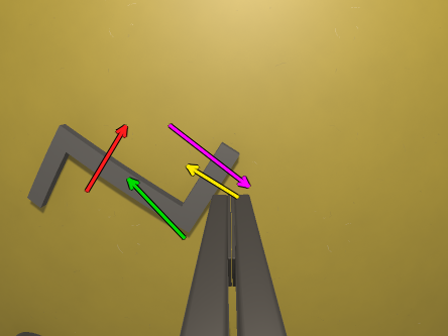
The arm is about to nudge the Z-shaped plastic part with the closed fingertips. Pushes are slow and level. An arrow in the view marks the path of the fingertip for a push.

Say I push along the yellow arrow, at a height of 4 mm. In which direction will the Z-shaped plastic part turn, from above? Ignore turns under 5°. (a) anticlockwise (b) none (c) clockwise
a
